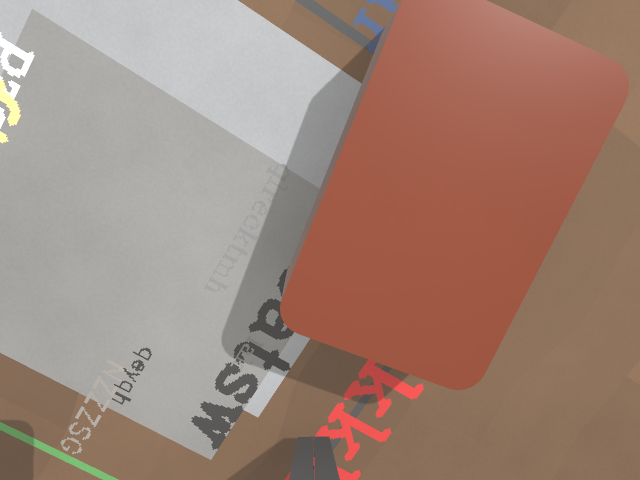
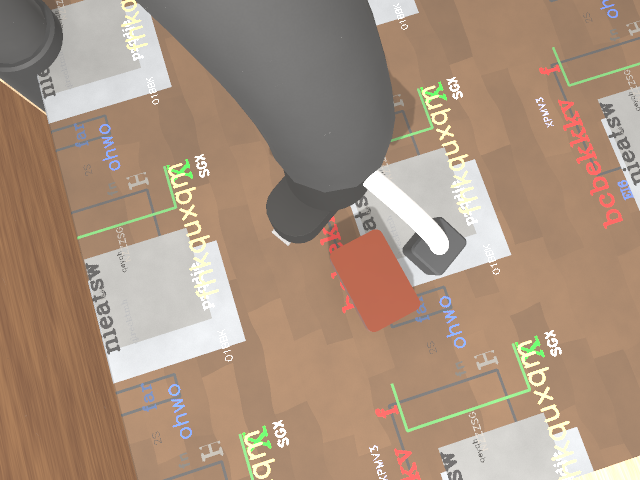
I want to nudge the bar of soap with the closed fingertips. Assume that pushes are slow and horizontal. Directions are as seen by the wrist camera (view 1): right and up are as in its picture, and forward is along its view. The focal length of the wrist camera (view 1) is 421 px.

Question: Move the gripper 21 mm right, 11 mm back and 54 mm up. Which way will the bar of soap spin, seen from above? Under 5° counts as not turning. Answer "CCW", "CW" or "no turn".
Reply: no turn

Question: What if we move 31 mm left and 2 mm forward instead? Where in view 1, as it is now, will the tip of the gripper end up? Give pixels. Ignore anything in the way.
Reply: (217, 456)
